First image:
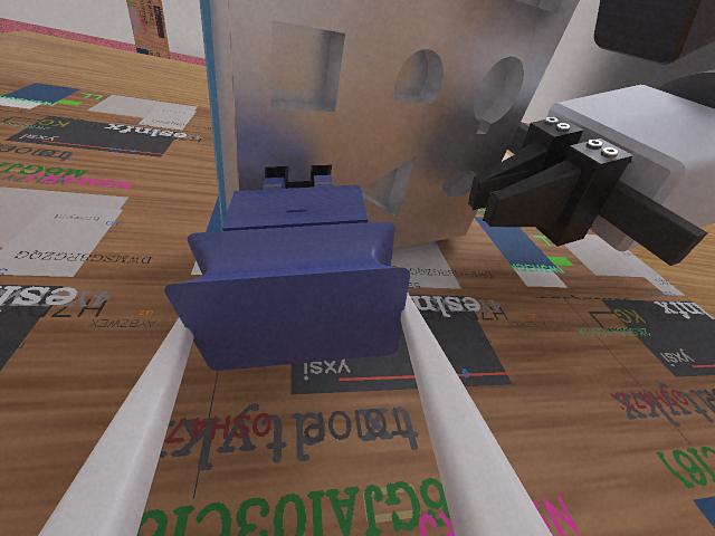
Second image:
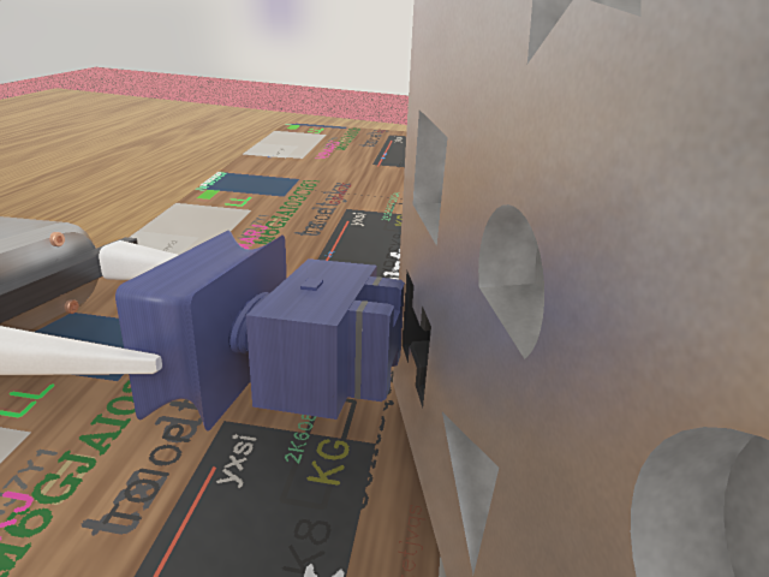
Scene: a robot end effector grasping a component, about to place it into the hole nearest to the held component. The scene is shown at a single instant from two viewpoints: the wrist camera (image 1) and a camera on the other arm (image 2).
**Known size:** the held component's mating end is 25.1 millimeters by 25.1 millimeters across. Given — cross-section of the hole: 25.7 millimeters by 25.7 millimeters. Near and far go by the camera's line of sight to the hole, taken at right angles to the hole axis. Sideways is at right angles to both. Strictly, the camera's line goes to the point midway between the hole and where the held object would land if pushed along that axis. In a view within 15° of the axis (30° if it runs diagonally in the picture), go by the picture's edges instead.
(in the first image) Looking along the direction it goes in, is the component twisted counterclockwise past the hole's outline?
Yes.
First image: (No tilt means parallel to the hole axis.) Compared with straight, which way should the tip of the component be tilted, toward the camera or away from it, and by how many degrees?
Toward the camera, 11°
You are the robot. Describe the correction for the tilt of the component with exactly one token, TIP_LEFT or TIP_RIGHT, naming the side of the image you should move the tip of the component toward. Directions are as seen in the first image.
TIP_LEFT
